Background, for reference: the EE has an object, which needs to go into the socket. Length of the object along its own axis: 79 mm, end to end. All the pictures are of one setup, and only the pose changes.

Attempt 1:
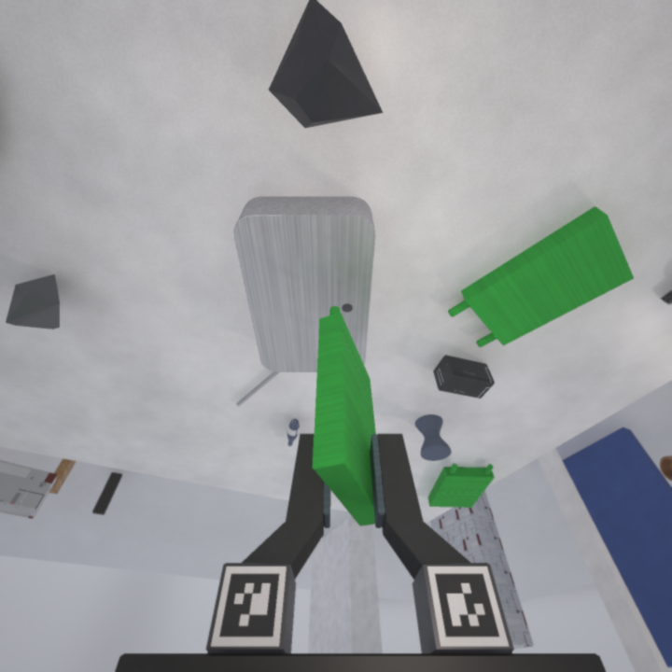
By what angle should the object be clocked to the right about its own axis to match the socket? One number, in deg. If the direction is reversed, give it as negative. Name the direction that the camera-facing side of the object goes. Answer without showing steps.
20
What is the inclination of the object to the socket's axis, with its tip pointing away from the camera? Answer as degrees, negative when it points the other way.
1
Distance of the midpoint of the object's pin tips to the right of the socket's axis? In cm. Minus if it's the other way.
0.0
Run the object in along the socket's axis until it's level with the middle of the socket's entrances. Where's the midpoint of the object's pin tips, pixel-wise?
(345, 321)
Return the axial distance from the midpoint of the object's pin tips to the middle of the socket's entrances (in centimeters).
1.0

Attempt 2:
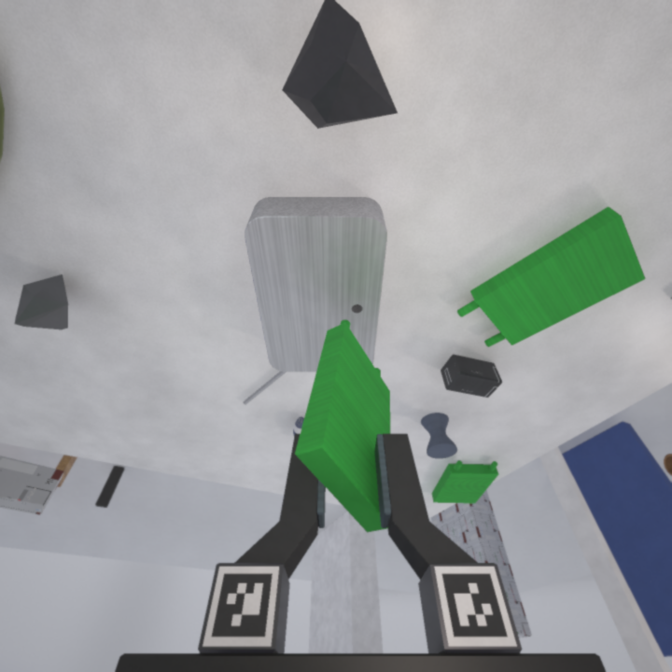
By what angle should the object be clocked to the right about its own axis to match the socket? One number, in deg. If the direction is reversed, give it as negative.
31
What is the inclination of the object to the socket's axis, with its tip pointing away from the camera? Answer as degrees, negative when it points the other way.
11
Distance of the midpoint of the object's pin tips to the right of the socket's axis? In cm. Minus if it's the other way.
0.2
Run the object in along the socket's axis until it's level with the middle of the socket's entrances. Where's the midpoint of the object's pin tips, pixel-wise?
(360, 333)
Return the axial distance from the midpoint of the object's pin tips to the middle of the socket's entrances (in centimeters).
1.0

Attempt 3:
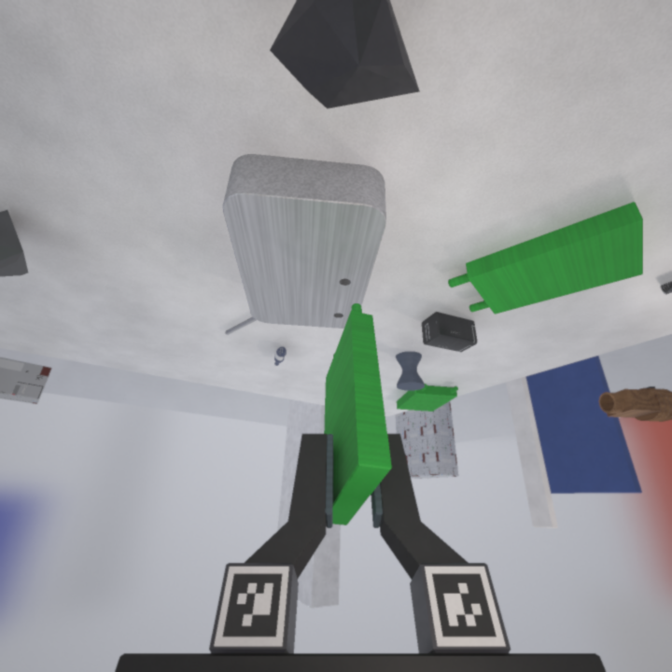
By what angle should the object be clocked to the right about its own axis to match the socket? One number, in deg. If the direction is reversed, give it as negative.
-10
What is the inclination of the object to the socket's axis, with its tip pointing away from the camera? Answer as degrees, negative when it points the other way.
22
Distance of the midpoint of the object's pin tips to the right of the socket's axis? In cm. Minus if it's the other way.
0.3
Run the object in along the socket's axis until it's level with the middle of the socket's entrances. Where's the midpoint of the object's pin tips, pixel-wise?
(347, 300)
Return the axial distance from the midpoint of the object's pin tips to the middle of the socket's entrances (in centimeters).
1.8

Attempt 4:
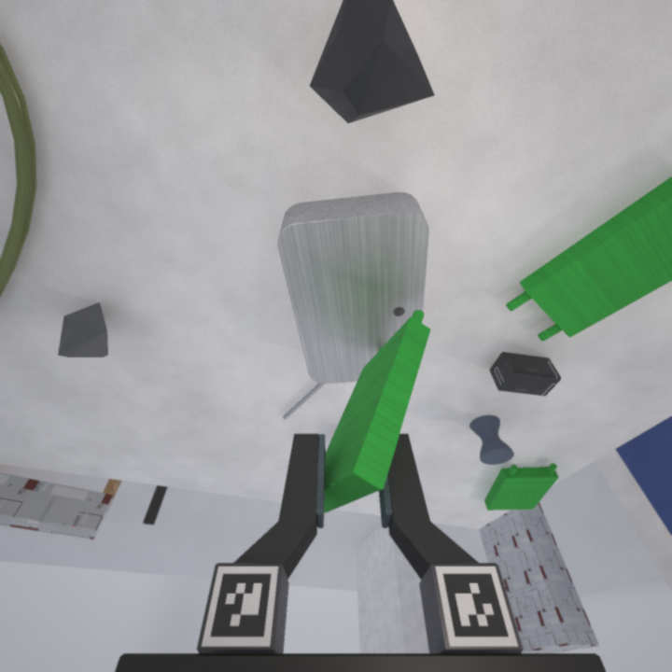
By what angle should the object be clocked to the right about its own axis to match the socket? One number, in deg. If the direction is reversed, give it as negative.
-30
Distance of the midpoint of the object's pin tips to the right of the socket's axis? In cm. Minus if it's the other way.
0.1
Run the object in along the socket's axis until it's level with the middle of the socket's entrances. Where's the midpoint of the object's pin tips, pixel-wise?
(398, 327)
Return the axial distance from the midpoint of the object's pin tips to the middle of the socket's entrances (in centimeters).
0.4

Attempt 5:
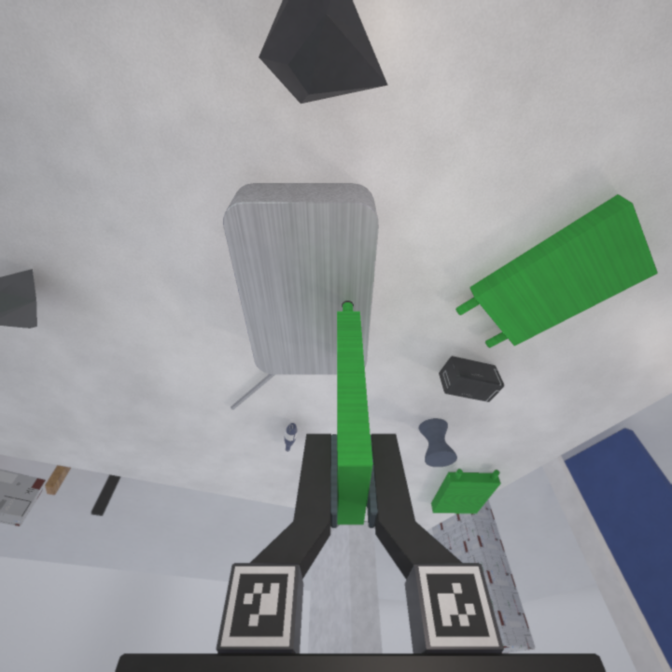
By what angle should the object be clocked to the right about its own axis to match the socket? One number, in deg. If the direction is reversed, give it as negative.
0
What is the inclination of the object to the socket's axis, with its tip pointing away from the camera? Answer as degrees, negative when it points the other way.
0
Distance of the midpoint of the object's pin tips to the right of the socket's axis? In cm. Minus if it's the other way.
0.0
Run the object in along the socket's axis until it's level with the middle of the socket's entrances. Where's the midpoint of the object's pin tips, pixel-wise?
(346, 331)
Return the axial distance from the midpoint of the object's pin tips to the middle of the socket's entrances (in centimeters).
0.0

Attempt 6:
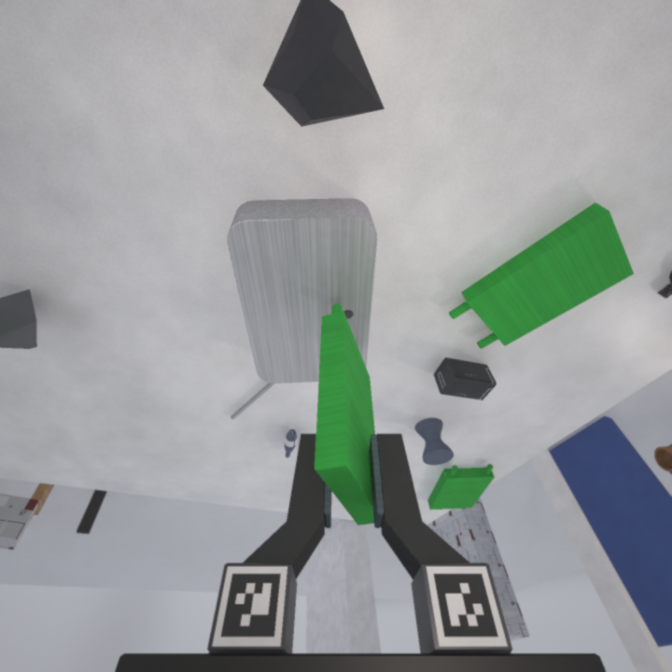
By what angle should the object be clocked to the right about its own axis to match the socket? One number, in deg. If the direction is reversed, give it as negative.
18
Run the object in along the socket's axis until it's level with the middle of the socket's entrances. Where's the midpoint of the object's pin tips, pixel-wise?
(346, 329)
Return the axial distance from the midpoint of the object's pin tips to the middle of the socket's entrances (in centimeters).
0.2

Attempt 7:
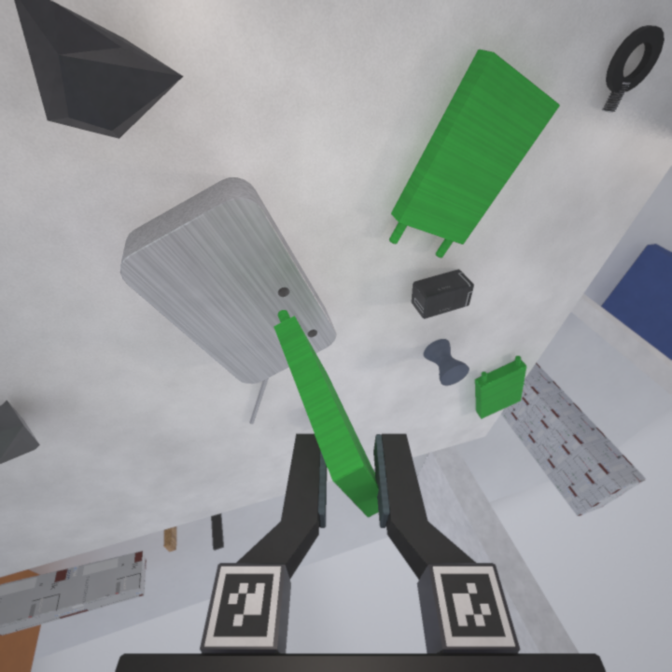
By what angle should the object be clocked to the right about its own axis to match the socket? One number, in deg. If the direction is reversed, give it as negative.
-5
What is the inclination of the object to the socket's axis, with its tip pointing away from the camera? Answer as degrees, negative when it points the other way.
1
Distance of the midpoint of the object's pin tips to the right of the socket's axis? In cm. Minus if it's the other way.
-0.5
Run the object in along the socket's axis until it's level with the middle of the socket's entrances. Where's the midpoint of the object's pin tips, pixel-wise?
(291, 322)
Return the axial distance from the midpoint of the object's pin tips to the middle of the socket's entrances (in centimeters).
1.0
